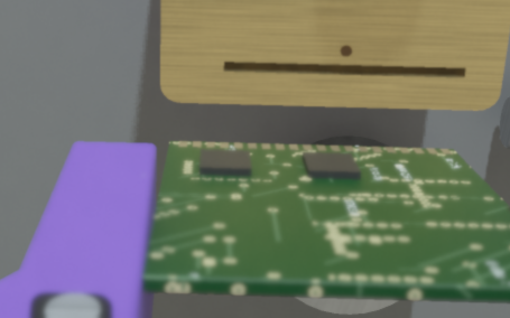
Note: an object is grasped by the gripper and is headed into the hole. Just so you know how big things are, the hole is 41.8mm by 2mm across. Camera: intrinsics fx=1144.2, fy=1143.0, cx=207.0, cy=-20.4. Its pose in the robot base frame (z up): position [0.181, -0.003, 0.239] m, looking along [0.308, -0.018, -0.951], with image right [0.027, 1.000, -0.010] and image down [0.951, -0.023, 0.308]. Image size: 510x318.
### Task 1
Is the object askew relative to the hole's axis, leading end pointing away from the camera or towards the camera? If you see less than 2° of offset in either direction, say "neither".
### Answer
Away
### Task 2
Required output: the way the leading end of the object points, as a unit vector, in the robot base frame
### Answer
[0.25, -0.01, -0.97]
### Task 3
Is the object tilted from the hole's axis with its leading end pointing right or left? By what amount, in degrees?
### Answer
Left, 4°
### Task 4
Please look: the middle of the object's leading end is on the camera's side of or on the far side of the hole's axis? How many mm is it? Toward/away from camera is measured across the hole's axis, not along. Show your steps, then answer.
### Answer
Leading end at (311,150), hole at (344,69)
Gap along the axis ≈ 31.8 mm
Pushed straight in, it lands at (298,47)
Its miss has a component of 29.5 px towards the camera
Scale that way ≈ 5.07 px/mm
Offset = 29.5 / 5.07 = 5.8 mm
Final answer: Camera's side, 5.8 mm
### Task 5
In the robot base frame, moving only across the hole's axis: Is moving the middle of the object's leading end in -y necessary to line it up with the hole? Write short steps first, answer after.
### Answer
Move right ≈ 7.2 mm, along [-0.15, 0.99, 0.02]
Move away from the camera ≈ 5.8 mm, along [0.98, 0.15, -0.12]
y: 7.2 × 0.99 + 5.8 × 0.15 = 8.0 mm
Final answer: No
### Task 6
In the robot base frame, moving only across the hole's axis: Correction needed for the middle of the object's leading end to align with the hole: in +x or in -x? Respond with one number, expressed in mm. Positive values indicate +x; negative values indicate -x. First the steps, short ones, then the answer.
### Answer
Move right ≈ 7.2 mm, along [-0.15, 0.99, 0.02]
Move away from the camera ≈ 5.8 mm, along [0.98, 0.15, -0.12]
x: 7.2 × -0.15 + 5.8 × 0.98 = 4.6 mm
Final answer: 4.6
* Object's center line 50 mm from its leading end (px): (350,252)
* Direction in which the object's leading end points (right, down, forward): [0.01, -0.06, 1.00]
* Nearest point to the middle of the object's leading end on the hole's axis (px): (365,175)
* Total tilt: 21°
